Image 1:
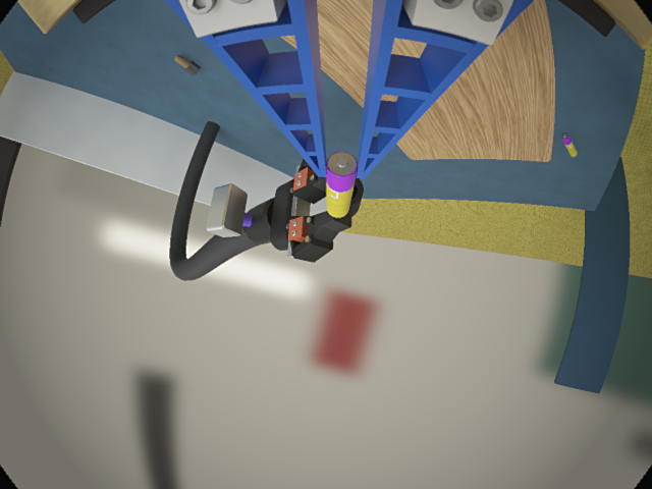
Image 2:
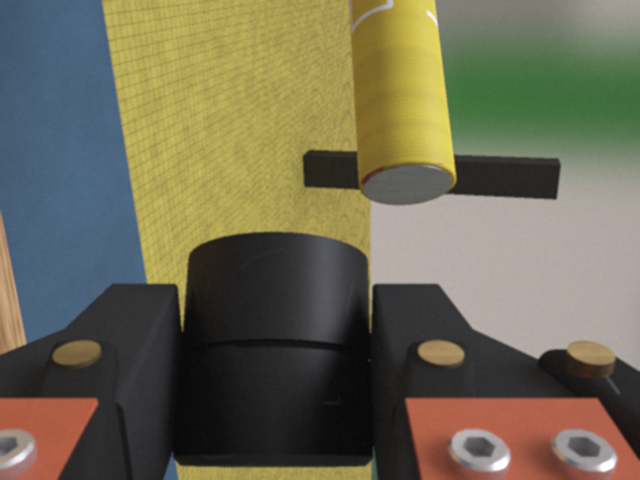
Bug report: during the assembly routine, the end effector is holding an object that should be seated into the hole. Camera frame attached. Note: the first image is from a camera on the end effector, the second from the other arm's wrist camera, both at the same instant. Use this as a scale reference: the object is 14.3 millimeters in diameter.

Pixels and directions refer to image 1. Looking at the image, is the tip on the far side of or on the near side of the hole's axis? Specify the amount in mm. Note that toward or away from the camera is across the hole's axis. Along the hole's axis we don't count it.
19.2 mm to the near side

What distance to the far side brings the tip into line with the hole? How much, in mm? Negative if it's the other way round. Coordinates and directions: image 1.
19.2

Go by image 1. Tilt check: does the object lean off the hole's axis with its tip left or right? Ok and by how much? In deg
1° left

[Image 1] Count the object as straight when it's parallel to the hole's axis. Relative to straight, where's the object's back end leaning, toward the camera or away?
It's leaning away from the camera.

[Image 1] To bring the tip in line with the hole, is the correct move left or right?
Right
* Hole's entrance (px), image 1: [344, 188]
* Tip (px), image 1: [337, 207]
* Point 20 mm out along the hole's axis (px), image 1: [346, 174]
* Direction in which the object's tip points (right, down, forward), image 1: [0.01, 0.26, 0.97]
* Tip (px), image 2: [407, 186]
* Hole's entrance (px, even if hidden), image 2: [279, 264]
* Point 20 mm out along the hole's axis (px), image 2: [281, 145]
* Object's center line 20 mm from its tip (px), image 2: [397, 75]
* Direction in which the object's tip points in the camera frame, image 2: [0.03, 0.93, -0.37]
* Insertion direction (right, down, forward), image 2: [0.00, 0.94, -0.35]
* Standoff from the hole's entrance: 10.6 mm
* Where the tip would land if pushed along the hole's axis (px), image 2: [411, 254]
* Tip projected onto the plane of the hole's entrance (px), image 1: [337, 213]

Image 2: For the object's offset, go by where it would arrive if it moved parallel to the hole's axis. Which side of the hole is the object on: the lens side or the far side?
the lens side

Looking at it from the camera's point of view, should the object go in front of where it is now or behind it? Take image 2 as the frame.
behind
